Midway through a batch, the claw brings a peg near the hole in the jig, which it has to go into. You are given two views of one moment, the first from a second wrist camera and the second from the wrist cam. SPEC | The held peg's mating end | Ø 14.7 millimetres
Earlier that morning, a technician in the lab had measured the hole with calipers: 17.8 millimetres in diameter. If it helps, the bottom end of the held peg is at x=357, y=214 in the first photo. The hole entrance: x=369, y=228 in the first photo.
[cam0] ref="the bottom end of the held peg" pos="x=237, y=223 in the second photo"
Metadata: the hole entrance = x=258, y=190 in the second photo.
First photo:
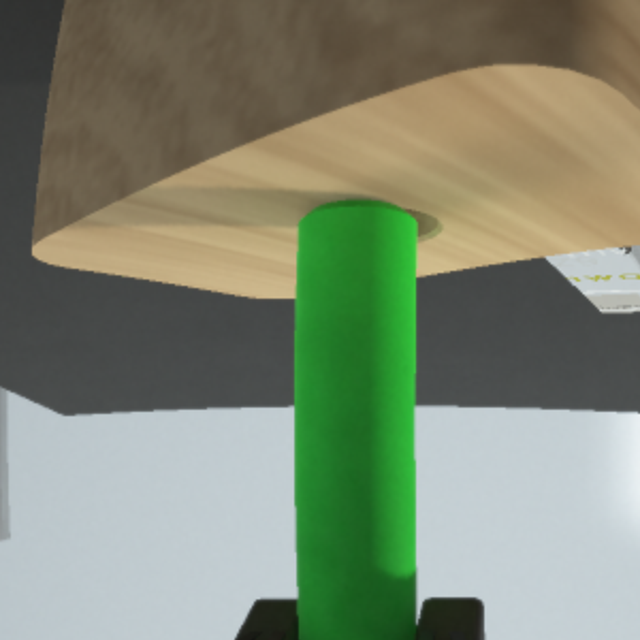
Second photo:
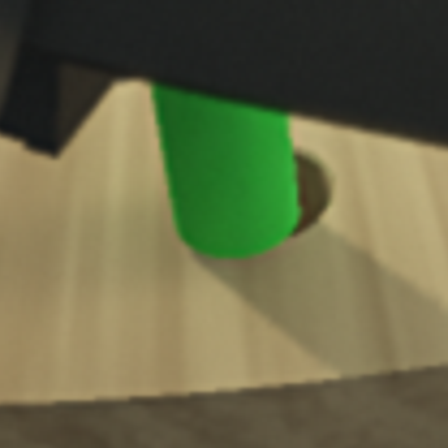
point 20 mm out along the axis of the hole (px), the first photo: x=367, y=376
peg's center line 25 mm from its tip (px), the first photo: x=354, y=412
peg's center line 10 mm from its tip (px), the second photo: x=228, y=159
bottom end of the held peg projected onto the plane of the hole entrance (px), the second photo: x=237, y=224
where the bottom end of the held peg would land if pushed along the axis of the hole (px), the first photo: x=358, y=213

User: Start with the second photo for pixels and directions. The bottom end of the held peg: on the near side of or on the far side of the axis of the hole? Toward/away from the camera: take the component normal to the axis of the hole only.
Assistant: near side

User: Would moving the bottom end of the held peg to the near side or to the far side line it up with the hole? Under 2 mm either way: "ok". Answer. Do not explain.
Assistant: far side

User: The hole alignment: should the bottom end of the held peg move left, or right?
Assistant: right

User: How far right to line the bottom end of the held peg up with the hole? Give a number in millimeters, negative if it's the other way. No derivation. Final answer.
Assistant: 3
